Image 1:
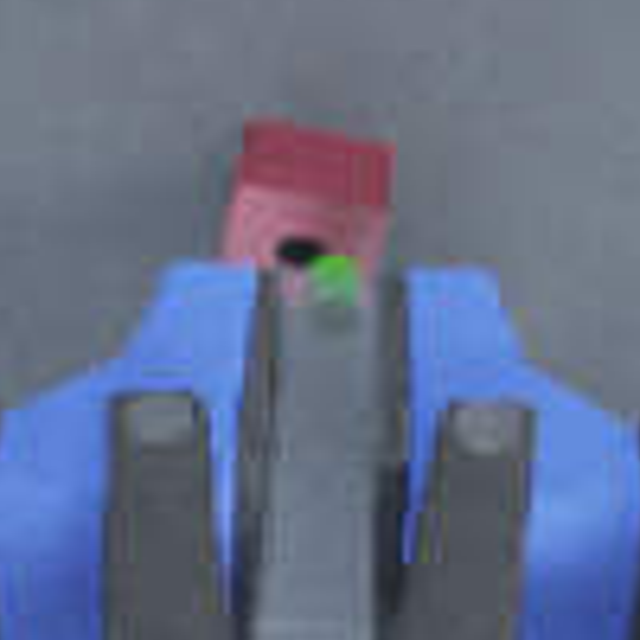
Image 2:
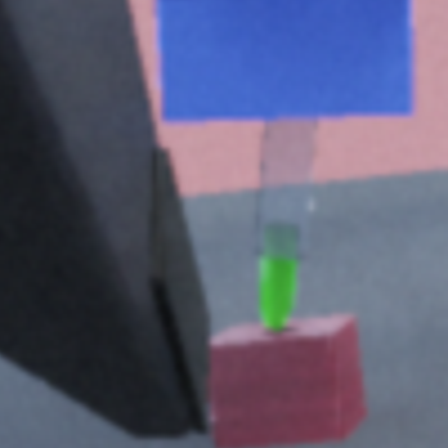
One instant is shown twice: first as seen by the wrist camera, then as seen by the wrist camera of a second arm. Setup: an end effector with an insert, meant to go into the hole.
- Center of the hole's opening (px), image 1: (301, 253)
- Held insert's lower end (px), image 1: (334, 263)
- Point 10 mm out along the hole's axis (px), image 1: (294, 325)
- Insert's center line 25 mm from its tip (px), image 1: (326, 411)
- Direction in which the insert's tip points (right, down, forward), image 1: [-0.04, -0.33, 0.94]
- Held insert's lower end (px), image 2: (274, 326)
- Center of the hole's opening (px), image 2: (280, 329)
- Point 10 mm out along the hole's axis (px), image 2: (269, 232)
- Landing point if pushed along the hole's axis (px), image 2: (275, 334)
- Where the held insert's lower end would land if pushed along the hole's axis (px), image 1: (334, 258)
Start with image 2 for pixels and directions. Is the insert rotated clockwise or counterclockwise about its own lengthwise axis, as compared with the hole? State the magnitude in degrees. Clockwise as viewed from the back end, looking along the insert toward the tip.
Unclear from this view: probably between 7 degrees clockwise and 24 degrees counterclockwise. I'd look again from closer, or from another side.
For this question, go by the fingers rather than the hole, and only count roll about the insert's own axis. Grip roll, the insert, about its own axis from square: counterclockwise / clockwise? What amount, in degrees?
Can't tell exactly from this view: probably between 24 degrees clockwise and 7 degrees counterclockwise. A closer look or another angle would help.
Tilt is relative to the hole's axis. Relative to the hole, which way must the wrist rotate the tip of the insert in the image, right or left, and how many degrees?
Right, 12 degrees
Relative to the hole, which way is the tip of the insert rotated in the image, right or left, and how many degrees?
Left, 12 degrees
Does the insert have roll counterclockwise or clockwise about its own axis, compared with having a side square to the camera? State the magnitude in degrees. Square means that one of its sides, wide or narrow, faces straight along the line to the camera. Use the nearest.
Unclear from this view: probably between 36 degrees clockwise and 10 degrees counterclockwise. I'd look again from closer, or from another side.
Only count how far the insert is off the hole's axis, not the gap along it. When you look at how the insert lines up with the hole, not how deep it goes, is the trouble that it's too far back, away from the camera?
No
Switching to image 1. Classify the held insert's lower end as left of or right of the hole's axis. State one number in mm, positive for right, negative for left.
+3.2
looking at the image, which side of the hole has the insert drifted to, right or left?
right
